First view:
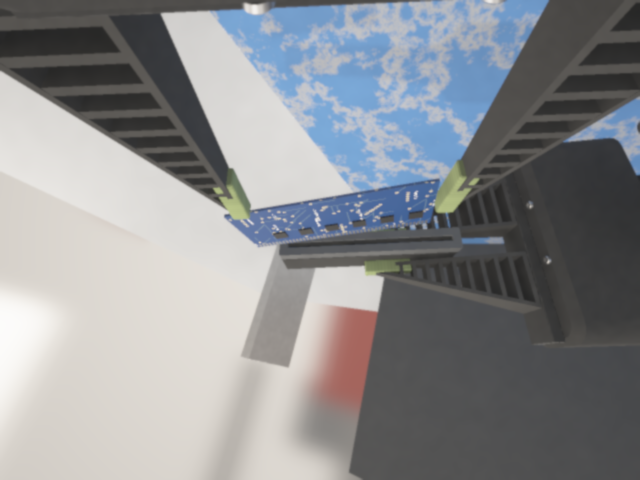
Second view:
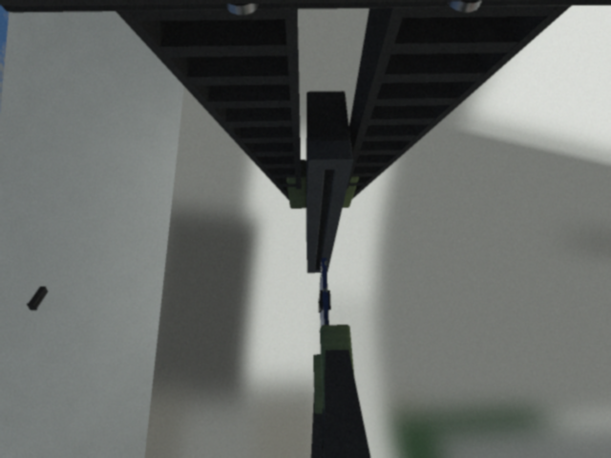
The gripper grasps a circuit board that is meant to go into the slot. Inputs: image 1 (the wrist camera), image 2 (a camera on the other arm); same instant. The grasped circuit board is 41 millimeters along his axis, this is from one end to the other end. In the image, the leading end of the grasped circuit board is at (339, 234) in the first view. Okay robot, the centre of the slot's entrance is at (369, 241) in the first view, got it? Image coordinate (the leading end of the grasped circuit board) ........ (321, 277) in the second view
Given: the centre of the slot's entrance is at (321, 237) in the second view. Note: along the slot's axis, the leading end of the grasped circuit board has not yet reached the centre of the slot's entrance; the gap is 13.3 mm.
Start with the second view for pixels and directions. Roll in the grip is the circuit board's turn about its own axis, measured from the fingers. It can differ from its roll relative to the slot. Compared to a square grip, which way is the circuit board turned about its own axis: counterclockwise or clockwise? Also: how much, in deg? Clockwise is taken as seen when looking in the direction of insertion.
counterclockwise, 2 deg

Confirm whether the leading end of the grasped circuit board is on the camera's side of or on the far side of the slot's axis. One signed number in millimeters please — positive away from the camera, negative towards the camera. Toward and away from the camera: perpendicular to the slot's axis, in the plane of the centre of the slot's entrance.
17

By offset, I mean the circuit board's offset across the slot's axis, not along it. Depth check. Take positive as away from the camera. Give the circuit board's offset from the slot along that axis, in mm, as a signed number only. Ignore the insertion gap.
+17

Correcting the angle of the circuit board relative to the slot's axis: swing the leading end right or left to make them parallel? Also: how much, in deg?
left, 1 deg

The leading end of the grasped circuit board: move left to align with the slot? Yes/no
no

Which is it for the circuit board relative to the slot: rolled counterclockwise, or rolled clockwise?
counterclockwise

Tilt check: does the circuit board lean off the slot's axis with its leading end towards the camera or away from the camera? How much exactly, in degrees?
towards, 9 deg
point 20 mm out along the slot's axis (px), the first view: (372, 227)
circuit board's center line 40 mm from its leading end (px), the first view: (325, 199)
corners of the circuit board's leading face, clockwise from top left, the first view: (262, 244), (424, 220), (424, 223), (262, 246)
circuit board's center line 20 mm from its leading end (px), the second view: (323, 320)
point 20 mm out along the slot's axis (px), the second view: (323, 280)
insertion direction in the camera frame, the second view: [-0.02, -0.90, 0.44]
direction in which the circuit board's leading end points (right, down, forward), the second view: [-0.02, -0.96, 0.29]
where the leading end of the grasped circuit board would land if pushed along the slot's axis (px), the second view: (320, 251)
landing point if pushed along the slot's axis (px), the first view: (339, 243)

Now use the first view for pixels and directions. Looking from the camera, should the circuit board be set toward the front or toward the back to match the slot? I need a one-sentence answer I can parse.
It should be set toward the back.

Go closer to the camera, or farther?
Farther.

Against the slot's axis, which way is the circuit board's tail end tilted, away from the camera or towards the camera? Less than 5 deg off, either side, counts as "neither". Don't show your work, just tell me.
neither
